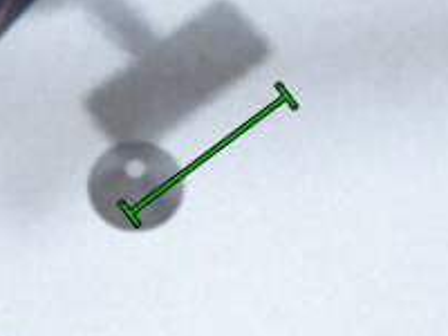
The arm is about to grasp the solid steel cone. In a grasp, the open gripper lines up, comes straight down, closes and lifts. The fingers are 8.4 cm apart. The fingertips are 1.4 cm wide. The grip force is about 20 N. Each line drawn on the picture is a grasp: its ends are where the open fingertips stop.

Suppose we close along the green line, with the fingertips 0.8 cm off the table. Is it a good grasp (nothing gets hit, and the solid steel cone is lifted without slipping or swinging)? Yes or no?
No
